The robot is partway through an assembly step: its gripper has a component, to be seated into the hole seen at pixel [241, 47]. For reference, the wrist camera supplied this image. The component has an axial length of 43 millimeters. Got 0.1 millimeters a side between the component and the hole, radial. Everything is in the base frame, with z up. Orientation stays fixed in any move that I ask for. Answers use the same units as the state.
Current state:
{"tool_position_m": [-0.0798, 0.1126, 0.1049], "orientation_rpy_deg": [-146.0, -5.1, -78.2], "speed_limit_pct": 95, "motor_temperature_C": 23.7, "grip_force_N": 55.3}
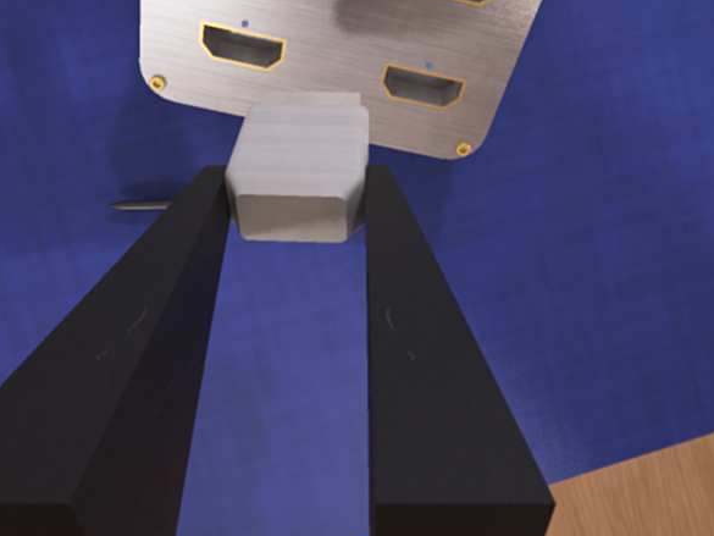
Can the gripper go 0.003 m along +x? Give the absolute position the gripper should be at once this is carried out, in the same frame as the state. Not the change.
[-0.0768, 0.1126, 0.1049]
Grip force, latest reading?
55.3 N
